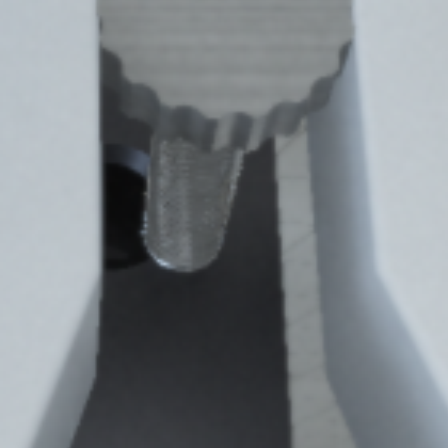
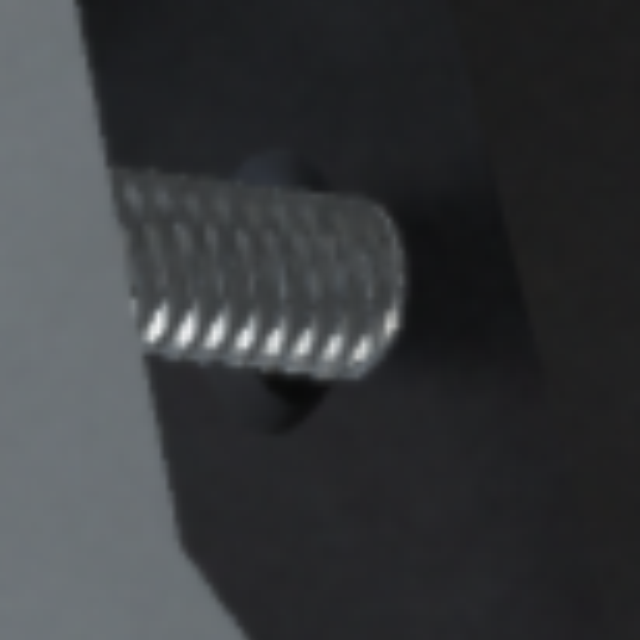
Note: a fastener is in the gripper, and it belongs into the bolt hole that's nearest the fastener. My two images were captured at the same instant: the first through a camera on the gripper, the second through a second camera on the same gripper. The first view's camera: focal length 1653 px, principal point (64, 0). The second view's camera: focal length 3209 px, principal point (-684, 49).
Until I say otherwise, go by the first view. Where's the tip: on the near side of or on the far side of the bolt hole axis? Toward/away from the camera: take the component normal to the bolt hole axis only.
Near side
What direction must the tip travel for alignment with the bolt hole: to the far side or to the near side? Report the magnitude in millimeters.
1.2 mm to the far side
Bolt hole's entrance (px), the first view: (110, 205)
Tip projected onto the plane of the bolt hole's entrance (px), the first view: (182, 235)
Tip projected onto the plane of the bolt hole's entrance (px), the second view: (369, 289)
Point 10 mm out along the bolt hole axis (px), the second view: (3, 273)
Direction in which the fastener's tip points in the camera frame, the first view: [0.00, 0.49, 0.87]
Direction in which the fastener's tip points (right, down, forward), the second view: [0.97, 0.12, 0.22]
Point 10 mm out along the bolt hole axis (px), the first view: (116, 158)
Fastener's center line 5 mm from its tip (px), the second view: (219, 271)
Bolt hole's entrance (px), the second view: (271, 291)
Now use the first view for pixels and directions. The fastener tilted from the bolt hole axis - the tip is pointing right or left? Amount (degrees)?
1° right
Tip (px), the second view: (360, 288)
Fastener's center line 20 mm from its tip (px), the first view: (203, 117)
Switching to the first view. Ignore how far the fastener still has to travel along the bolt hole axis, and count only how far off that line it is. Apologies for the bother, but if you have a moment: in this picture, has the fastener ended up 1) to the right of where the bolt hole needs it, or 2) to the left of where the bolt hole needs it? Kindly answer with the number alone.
1
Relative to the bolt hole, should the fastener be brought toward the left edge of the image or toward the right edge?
It should be brought toward the left edge.
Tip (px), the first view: (183, 234)
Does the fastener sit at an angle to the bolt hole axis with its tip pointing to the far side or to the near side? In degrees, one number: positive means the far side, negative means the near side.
-3
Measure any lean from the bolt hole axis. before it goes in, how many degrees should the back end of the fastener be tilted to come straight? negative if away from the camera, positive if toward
+3°
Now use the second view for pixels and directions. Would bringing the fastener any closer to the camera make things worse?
Yes
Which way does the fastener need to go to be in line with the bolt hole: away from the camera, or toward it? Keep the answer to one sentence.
It needs to go away from the camera.
